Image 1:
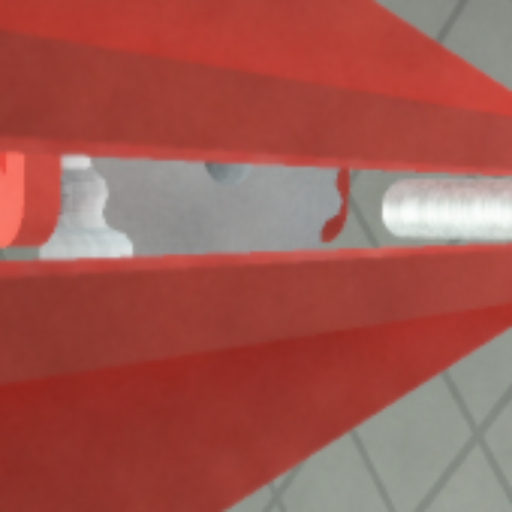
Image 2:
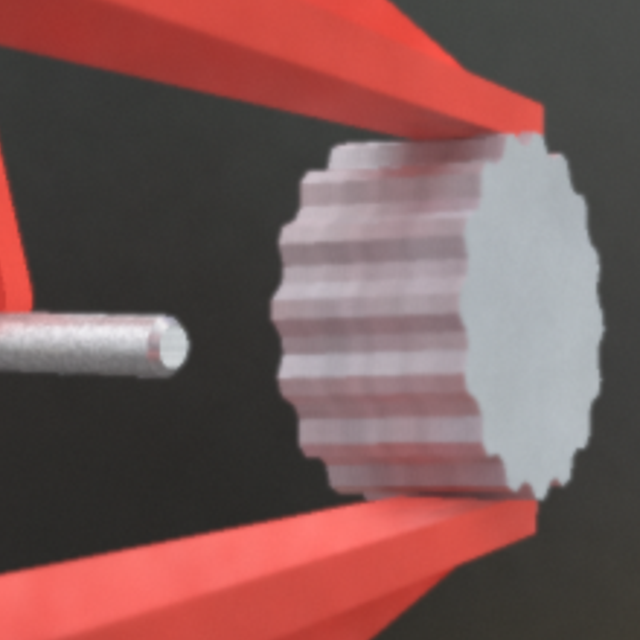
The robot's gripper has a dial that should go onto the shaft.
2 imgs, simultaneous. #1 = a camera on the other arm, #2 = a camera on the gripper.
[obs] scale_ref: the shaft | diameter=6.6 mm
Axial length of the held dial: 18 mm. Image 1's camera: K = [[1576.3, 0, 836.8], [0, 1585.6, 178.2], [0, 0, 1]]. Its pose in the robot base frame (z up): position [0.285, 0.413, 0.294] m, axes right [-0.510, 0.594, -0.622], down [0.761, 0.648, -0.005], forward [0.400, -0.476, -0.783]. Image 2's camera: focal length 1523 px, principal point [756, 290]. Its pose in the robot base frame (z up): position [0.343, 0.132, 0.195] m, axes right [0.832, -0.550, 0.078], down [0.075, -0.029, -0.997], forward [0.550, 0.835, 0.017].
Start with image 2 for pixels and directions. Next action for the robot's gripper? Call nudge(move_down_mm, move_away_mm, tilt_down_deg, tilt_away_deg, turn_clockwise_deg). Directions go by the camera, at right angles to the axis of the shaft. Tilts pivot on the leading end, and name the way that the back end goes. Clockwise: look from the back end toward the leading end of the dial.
nudge(3.3, 6.2, 3, -1, 0)
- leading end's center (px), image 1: [228, 156]
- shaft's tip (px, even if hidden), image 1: [400, 209]
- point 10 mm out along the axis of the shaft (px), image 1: [343, 208]
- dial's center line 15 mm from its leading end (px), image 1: [151, 160]
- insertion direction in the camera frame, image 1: [0.82, -0.01, -0.58]
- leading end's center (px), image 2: [371, 320]
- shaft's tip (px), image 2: [173, 346]
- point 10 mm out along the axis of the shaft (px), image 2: [254, 349]
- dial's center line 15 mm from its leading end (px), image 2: [511, 315]
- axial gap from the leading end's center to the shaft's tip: 27.3 mm
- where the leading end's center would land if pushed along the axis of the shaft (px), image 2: [137, 314]
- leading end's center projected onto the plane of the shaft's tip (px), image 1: [376, 152]
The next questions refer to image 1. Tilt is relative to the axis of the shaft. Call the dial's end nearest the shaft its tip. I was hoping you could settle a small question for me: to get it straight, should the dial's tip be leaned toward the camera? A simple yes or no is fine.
Yes
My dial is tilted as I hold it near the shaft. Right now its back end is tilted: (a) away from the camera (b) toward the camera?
b
